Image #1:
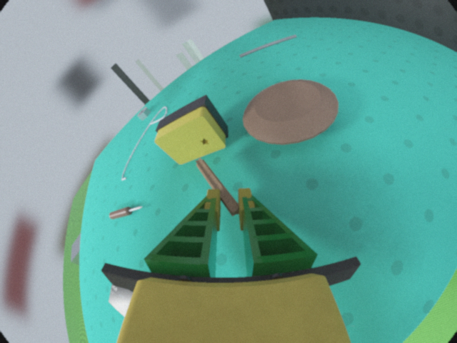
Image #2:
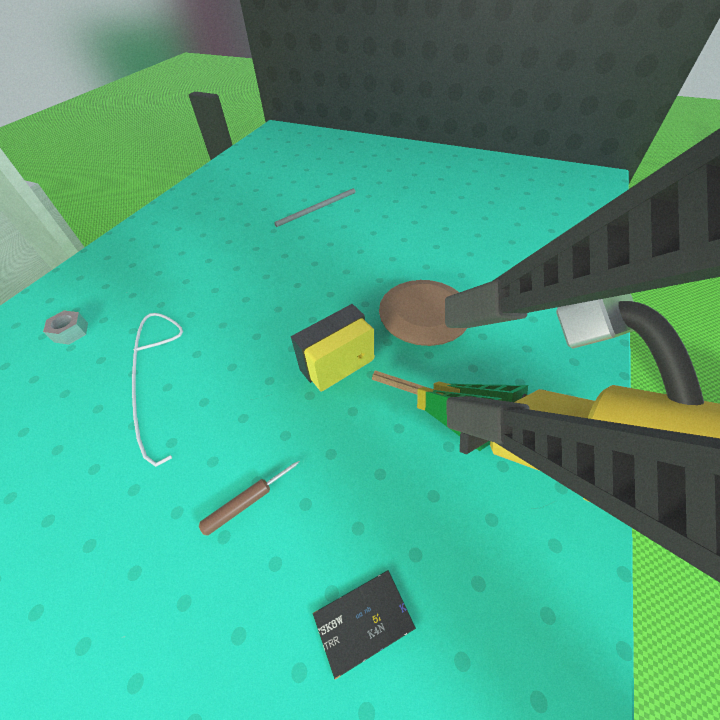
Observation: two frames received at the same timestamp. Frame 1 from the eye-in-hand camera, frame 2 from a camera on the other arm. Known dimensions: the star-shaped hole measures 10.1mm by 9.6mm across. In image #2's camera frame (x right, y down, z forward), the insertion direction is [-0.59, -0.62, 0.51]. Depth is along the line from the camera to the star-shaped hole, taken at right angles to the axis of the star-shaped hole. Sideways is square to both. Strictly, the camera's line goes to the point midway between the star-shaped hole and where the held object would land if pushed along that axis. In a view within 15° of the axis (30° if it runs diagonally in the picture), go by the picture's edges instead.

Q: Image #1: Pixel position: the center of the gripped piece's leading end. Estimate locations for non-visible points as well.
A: (199,161)
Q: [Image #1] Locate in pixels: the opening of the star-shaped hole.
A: (204,141)
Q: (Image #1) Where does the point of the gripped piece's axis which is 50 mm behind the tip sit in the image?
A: (225,196)
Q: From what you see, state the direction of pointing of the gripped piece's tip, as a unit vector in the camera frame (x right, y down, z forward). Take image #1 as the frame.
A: [-0.50, -0.56, 0.67]
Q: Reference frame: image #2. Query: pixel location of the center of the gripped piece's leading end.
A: (373,375)
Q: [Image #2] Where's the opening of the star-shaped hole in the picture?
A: (360,356)
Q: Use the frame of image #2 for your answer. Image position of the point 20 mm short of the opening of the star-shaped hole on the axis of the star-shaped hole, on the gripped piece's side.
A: (374,369)
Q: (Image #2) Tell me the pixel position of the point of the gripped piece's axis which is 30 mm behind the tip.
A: (405,385)
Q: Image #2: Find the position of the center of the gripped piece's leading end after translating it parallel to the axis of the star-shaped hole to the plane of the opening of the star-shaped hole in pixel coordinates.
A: (357,358)
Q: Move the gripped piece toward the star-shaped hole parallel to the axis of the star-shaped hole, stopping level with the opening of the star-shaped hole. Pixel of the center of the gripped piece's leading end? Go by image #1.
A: (201,143)
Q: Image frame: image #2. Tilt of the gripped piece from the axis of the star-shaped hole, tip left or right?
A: left
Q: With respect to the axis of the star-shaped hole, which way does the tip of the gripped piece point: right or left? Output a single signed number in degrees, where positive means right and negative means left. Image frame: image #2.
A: -28
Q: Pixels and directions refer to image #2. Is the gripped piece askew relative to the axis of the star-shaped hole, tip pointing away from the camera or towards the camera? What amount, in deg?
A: towards, 16°
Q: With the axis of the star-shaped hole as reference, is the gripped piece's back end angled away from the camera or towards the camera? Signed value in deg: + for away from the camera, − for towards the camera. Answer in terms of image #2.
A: 16
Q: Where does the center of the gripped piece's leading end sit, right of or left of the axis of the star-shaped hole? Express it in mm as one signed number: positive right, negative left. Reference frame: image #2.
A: -4
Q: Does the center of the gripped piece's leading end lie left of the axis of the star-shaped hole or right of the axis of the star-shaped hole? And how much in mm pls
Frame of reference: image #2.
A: left, 4 mm
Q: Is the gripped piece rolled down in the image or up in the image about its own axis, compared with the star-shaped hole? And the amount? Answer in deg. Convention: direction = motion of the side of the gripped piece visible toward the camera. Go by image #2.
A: Unclear from this view: probably between 35° up and 6° up. I'd look again from closer, or from another side.
